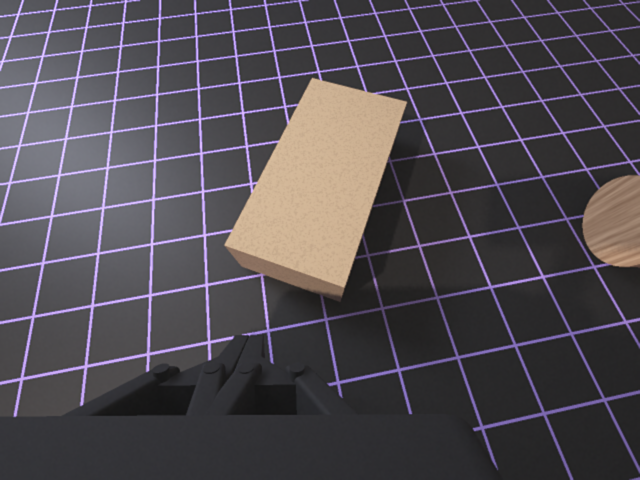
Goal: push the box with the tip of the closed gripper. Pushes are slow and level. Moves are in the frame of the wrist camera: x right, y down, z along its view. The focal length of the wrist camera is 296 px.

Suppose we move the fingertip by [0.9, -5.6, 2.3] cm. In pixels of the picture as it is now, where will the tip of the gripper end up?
[281, 221]

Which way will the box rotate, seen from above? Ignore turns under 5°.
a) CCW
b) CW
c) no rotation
b

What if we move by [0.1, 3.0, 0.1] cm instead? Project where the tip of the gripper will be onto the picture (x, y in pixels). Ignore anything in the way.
[253, 438]
